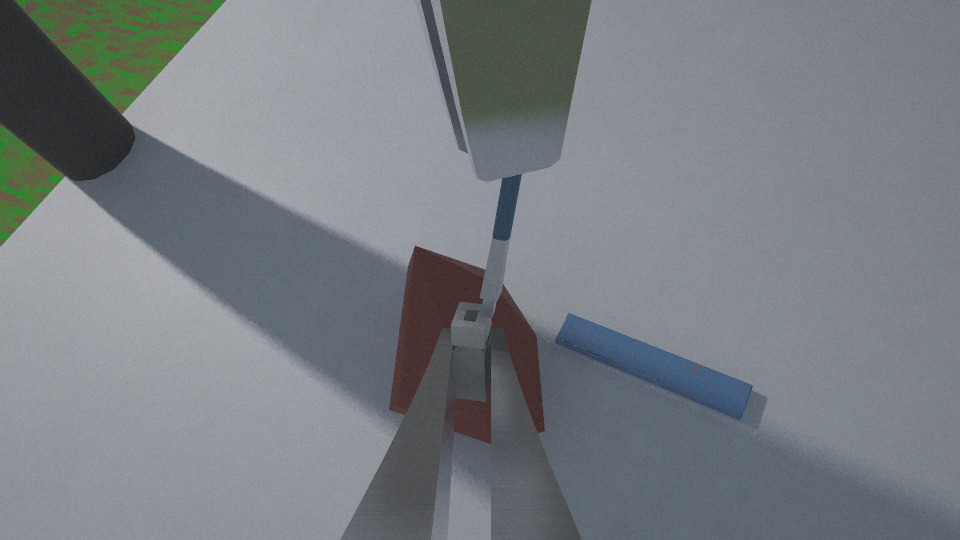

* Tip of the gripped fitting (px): (487, 314)
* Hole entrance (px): (471, 315)
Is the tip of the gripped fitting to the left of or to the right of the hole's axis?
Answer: Right
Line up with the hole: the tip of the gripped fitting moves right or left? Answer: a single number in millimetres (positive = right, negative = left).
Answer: -3.5
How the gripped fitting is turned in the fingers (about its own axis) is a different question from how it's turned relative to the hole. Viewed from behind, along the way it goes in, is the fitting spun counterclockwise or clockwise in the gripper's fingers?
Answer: clockwise
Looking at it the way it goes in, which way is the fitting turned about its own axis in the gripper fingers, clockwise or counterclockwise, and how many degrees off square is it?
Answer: 32° clockwise
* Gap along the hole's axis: 0.9 mm
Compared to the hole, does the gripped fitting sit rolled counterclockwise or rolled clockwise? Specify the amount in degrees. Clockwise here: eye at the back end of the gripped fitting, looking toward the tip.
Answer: 1° clockwise
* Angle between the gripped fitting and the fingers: 24°
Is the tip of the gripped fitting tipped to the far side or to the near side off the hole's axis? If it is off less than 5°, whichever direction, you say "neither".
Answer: Near side
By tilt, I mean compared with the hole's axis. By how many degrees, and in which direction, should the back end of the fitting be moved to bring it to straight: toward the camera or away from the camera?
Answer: 14°, toward the camera
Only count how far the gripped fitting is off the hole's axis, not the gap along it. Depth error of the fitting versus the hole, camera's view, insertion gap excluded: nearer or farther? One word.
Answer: nearer
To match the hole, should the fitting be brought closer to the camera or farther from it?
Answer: Farther
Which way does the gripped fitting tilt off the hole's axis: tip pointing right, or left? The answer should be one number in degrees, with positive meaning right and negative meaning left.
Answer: -10
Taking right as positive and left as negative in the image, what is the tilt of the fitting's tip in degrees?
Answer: -10°
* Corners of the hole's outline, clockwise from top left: (467, 308), (479, 310), (475, 321), (463, 319)
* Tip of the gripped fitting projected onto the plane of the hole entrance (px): (487, 317)
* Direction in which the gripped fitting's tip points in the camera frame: [-0.16, 0.93, 0.34]
